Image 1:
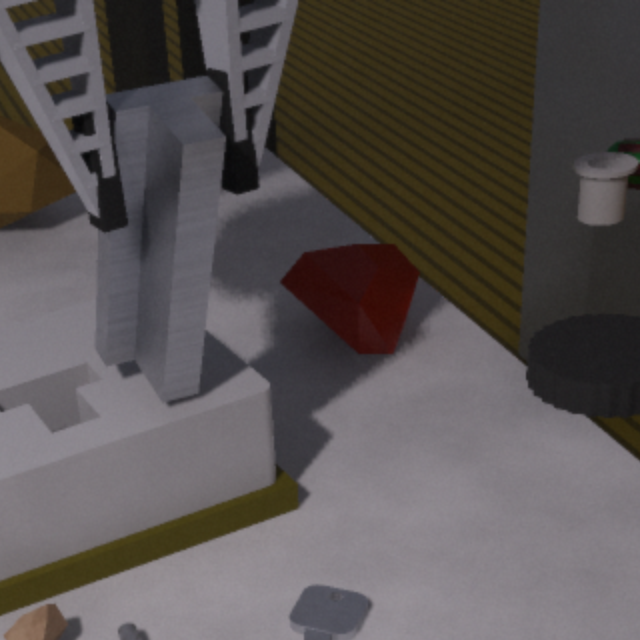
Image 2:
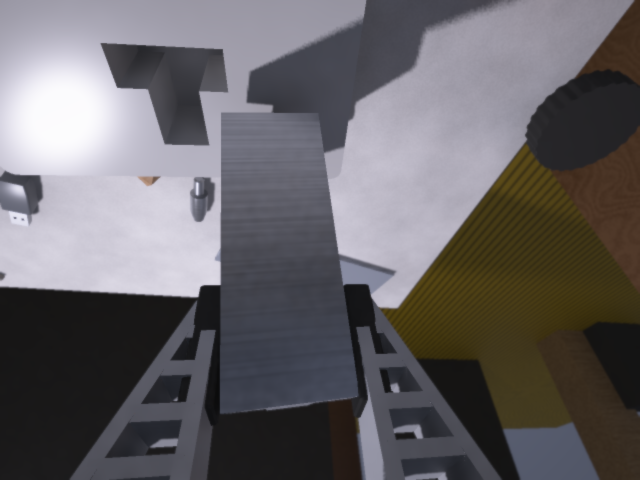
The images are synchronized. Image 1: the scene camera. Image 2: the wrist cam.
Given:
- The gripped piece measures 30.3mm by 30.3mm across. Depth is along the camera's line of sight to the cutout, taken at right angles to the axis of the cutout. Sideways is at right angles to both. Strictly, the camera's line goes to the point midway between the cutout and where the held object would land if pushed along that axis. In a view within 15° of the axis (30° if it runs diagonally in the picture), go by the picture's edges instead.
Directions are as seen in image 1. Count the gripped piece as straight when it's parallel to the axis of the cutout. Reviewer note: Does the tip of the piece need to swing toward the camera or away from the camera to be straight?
The tip needs to swing 12.3° toward the camera.

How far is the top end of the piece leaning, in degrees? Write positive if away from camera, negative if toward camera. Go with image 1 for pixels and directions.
-12.3°

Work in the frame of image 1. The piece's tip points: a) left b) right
a

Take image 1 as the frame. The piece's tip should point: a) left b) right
b

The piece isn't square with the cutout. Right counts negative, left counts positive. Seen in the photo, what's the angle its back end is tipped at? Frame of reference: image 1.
-8.0°

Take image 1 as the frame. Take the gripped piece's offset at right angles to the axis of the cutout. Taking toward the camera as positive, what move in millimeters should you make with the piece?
-1.1 mm

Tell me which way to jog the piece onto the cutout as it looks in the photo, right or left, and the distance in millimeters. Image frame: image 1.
Left, 32.8 millimeters

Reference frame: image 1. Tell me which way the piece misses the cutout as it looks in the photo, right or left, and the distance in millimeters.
Right, 32.8 millimeters
